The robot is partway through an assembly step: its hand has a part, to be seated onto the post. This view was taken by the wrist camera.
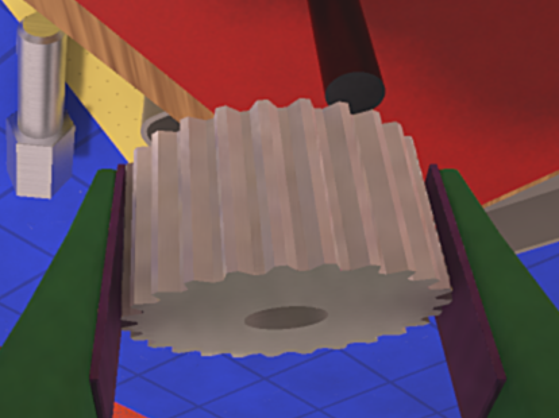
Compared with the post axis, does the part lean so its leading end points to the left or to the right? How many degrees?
0 degrees
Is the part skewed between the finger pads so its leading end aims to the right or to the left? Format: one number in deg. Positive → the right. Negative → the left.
-3
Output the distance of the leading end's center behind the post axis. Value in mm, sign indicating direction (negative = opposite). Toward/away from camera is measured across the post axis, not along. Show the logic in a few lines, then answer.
Leading end at (269, 171), post at (355, 94)
Gap along the axis ≈ 15.6 mm
Pushed straight on, it lands at (261, 75)
Its miss has a component of 31.7 px toward the viewer
Scale that way ≈ 5.37 px/mm
Offset = 31.7 / 5.37 = 5.9 mm
Final answer: -5.9
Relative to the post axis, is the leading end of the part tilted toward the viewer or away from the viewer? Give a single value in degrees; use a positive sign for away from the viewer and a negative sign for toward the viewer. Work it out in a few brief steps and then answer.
If it were straight, the part would be seen about 51° from end-on
It's seen about 66° from end-on
Its tail end leans 66 - 51 = 15° away from the viewer, so its leading end points toward the viewer
Final answer: -15
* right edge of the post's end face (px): (385, 90)
